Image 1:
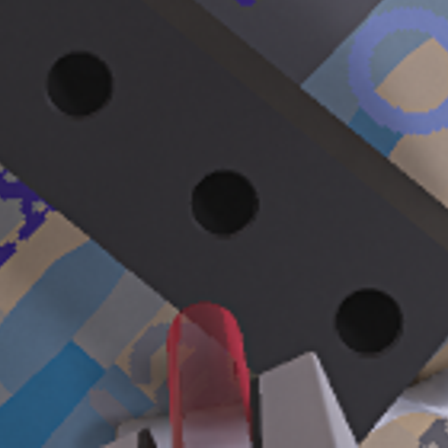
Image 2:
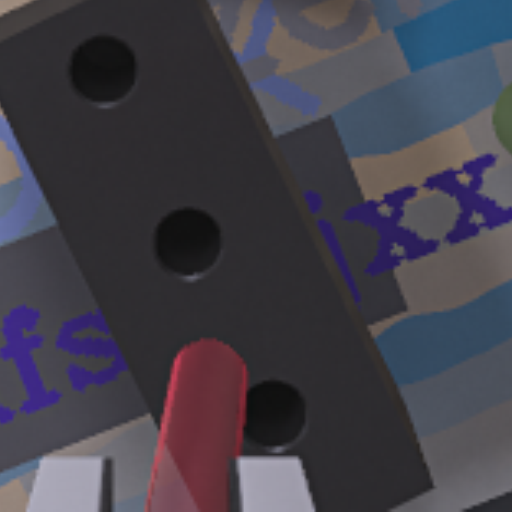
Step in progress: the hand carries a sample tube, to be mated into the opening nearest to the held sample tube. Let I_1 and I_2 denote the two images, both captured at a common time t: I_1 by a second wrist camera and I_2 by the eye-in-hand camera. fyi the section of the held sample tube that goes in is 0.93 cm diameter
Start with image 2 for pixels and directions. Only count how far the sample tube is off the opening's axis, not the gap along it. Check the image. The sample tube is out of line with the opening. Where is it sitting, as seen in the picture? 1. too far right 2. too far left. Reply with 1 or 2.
1
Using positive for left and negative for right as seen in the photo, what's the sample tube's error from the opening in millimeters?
-2.1 mm
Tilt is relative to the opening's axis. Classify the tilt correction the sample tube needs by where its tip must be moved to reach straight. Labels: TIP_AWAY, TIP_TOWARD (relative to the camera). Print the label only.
TIP_AWAY
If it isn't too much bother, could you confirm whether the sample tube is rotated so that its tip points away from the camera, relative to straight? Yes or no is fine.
No
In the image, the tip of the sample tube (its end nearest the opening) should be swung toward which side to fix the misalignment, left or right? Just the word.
left
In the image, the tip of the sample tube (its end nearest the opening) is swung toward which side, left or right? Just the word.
right
